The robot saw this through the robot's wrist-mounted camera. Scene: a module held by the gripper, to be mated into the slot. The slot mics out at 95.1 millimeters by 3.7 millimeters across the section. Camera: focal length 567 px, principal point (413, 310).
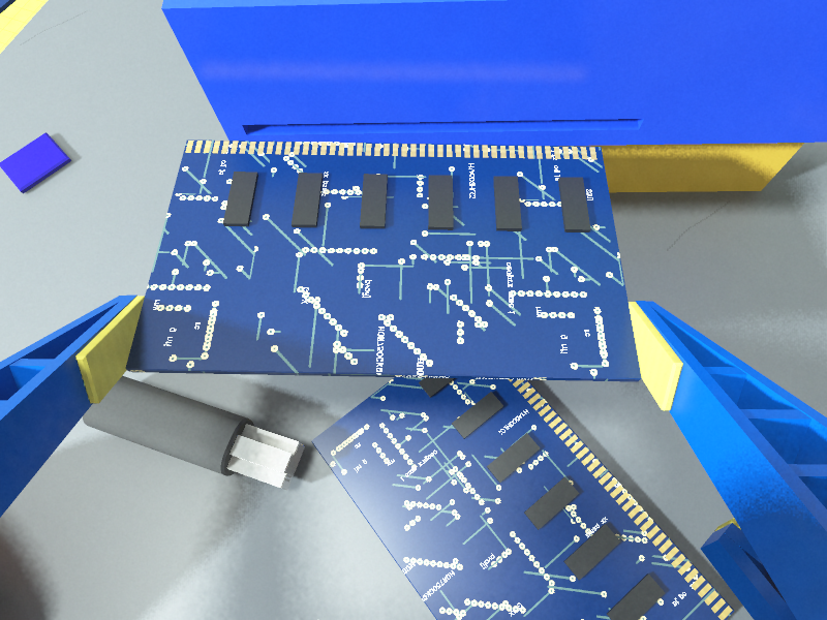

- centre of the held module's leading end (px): (393, 145)
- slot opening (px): (440, 127)
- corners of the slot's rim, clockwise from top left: (243, 124), (642, 118), (637, 129), (248, 135)
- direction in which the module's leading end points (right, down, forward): [0.02, -0.89, 0.46]
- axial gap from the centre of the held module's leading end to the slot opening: 9.2 mm
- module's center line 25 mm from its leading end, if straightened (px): (390, 242)
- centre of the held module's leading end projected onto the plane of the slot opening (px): (394, 112)
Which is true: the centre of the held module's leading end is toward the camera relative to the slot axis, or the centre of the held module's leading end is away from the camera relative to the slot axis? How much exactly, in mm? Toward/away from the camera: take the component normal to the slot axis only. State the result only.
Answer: 4.7 mm toward
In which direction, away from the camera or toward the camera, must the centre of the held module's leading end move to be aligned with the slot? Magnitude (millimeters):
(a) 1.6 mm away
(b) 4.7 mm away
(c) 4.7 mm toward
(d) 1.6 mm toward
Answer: b
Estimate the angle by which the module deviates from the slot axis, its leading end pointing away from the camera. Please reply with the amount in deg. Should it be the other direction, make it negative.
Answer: 5
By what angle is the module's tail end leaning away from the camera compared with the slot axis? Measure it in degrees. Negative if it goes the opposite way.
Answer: -5
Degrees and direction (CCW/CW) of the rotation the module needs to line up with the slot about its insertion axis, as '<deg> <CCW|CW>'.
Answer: 2 CCW
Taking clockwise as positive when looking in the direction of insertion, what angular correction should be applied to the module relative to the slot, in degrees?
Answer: -2°
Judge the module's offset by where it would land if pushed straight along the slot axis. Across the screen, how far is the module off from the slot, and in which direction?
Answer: 10.7 mm to the left
